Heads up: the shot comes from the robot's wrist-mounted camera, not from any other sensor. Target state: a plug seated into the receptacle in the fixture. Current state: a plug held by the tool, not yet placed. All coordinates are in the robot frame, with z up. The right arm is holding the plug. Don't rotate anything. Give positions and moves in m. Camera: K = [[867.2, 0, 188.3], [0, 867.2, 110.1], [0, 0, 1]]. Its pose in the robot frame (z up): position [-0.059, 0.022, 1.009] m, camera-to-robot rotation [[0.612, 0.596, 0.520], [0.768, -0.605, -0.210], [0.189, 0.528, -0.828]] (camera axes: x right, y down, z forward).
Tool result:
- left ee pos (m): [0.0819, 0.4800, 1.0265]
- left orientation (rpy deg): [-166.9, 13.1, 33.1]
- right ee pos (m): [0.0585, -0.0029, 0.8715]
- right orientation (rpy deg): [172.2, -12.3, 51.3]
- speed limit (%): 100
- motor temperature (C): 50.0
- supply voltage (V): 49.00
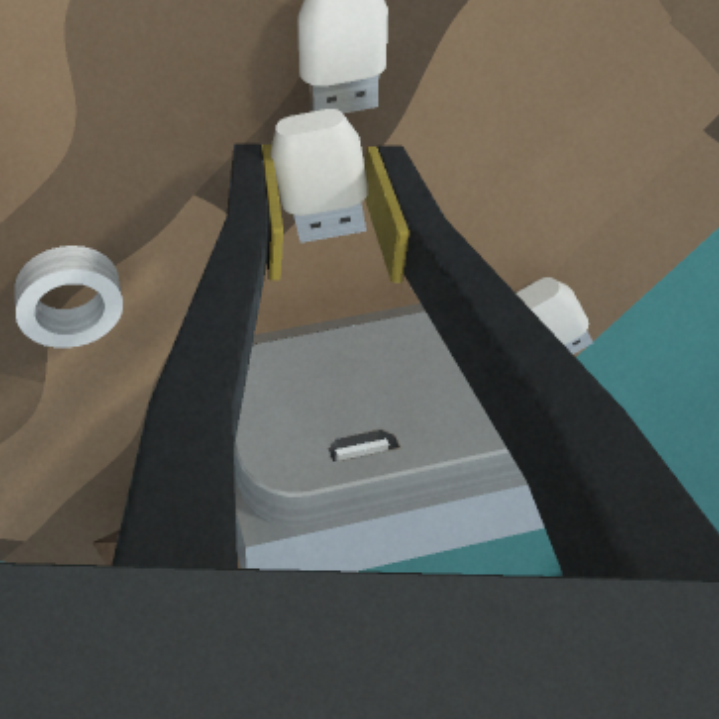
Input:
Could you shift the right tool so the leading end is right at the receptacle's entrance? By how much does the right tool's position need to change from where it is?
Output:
[0.0284, -0.0216, 0.0269]
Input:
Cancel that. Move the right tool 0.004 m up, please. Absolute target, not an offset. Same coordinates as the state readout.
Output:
[0.0585, -0.0029, 0.8755]
